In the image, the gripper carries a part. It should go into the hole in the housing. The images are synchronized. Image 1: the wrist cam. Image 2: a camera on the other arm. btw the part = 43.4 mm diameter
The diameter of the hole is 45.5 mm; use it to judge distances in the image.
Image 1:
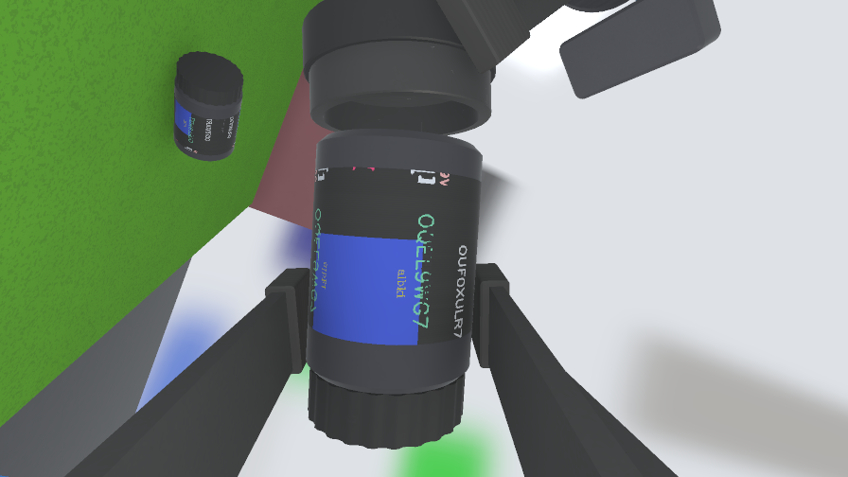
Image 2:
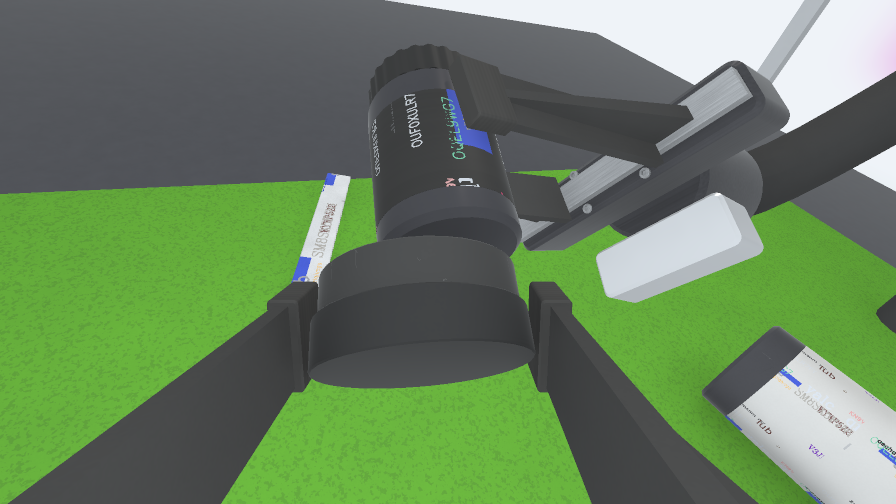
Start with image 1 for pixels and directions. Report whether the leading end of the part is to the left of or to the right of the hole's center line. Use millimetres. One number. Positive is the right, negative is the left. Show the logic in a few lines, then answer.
Leading end at (401, 146), hole at (402, 120)
Gap along the axis ≈ 9.8 mm
Pushed straight in, it lands at (400, 108)
Its miss has a component of 1.4 px to the left
Scale that way ≈ 3.57 px/mm
Offset = 1.4 / 3.57 = 0.4 mm
Answer: -0.4
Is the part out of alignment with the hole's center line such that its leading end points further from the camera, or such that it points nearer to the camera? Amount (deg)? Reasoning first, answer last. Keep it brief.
If it were straight, the part would be seen about 79° from end-on
It's seen about 80° from end-on
Its back end leans 80 - 79 = 1° further from the camera, so its leading end points nearer to the camera
Answer: 1° nearer
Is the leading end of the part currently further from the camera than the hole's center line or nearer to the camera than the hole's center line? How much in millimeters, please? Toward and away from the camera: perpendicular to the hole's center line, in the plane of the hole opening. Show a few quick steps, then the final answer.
Image 1: leading end at (401, 146), hole at (402, 120)
Image 2: leading end at (452, 254), hole at (418, 280)
Let g be the gap along the axis, d the offset away from image 1's camera, and s the offset to the right in image 1
s ≈ -0.4 mm
In image 1 it looks 6.5 mm out along the axis: 0.97 g + 0.25 d = 6.5
In image 2 it looks 10.4 mm across the axis (right is positive): -0.87 d + 0.48 s = 10.4
Solving: g = 9.8 mm, d = -12.2 mm
Answer: 12.2 mm nearer
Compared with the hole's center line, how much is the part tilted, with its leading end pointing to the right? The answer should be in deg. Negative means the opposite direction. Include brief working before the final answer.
Leading end at (401, 146)
50 mm back along its center line: (390, 332)
If it were straight, that would be at (405, 333)
The difference has a component of 14.9 px to the left
At about 3.73 px/mm, that's 14.9 / 3.73 = 4.0 mm
Its back end leans asin(4.0 / 50) = 5° that way, so its leading end points to the right
Answer: 5
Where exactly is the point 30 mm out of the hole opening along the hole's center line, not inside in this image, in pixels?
(404, 222)
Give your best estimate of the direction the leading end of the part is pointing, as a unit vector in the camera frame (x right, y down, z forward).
[0.06, -1.00, -0.03]
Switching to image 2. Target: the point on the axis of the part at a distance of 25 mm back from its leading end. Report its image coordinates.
(440, 188)
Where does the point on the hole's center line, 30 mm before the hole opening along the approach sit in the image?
(412, 188)
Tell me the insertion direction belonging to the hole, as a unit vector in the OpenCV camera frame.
[0.09, 0.89, -0.44]
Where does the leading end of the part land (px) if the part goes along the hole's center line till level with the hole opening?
(455, 285)
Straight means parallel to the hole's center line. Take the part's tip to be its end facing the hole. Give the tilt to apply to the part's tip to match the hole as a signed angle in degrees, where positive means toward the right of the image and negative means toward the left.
-3°
